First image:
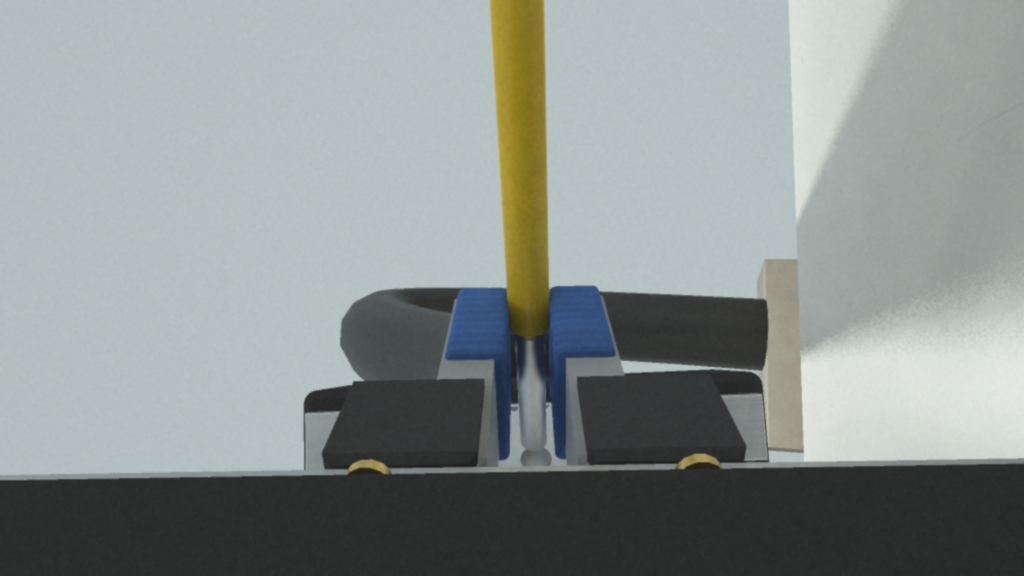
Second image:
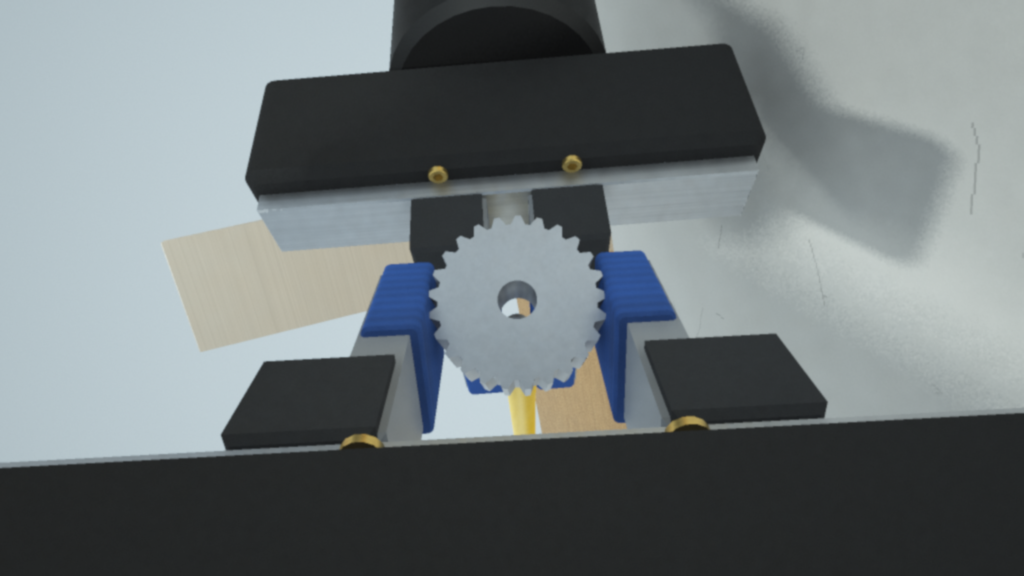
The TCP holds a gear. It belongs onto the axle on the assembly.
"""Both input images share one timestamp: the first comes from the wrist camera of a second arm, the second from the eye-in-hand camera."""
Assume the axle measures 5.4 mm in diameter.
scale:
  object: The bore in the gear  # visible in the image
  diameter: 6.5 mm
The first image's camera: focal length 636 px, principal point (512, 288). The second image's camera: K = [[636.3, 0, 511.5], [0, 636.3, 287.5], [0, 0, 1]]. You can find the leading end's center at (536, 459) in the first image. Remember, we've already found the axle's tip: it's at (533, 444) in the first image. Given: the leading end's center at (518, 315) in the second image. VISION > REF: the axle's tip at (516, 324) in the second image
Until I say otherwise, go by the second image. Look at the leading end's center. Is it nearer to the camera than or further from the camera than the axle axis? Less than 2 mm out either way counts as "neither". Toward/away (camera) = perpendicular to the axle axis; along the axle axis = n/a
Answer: neither

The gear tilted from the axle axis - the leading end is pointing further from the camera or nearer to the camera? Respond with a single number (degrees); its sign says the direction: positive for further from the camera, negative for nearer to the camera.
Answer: 10

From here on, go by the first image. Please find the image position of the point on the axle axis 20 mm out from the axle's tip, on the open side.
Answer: (536, 508)

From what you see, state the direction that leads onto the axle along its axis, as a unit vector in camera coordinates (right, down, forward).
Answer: [-0.05, -0.84, -0.54]

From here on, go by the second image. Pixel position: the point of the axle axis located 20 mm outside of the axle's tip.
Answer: (513, 280)

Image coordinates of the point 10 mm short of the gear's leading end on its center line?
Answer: (517, 303)

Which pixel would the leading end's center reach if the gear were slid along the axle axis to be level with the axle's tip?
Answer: (518, 323)

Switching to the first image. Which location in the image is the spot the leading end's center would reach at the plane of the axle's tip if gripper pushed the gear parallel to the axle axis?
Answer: (535, 445)
